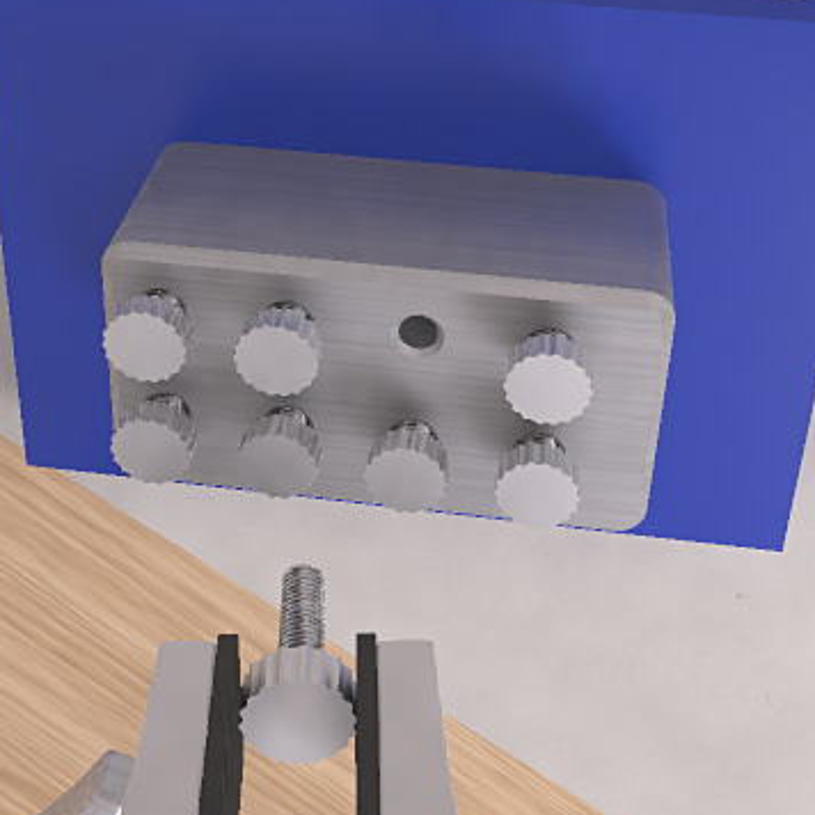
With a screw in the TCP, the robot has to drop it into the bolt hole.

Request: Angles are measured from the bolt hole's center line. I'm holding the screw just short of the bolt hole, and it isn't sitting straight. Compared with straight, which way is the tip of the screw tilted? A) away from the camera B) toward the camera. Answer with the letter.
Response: A
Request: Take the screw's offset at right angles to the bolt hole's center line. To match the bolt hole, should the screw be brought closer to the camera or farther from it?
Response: Closer
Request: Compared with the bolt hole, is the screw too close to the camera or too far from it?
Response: Too far
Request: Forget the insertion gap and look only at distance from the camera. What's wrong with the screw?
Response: Too far from the camera.
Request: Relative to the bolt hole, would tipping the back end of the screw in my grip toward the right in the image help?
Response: No
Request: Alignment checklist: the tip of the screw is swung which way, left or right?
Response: left
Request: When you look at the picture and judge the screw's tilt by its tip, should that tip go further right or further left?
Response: The tip should go further right.
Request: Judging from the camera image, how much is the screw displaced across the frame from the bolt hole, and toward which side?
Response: 7.7 mm toward the left
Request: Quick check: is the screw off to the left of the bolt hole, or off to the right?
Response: It's off to the left.
